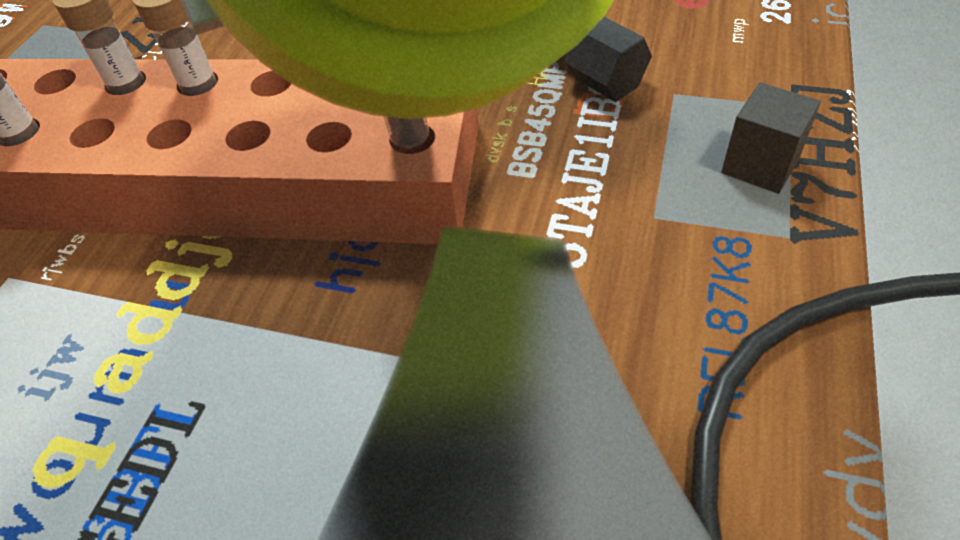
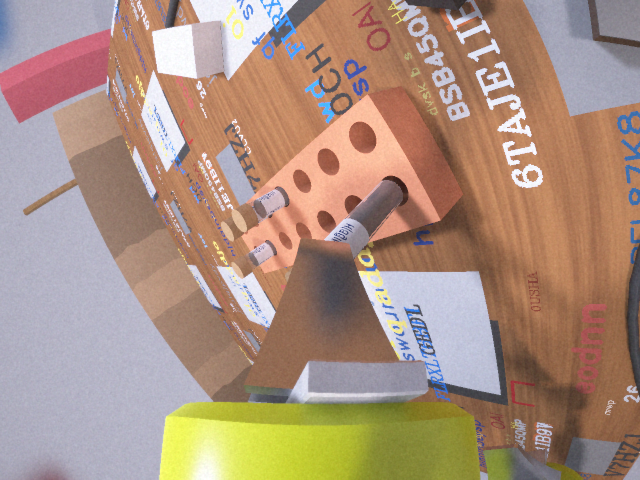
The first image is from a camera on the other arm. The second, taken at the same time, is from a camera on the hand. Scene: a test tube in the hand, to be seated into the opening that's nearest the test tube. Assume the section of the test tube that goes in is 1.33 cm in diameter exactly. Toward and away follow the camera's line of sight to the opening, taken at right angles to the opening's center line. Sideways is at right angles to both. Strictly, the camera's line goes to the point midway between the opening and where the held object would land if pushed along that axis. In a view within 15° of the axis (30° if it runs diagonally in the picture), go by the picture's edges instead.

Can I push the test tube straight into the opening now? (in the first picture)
No. Swing the test tube's rear end 3° right and 8° away from the camera, pivoting on its tip. Then guide it straight in.
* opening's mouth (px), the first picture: (412, 138)
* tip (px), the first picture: (409, 134)
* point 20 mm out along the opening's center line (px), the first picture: (403, 88)
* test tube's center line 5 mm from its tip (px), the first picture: (407, 124)
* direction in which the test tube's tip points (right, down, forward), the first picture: [0.10, 0.50, 0.86]
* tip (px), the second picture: (391, 191)
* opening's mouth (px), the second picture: (394, 191)
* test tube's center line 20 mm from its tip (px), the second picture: (369, 215)
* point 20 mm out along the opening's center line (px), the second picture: (369, 209)
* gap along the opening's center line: 1 mm
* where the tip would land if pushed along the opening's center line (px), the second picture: (392, 190)
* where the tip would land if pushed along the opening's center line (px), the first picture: (410, 137)
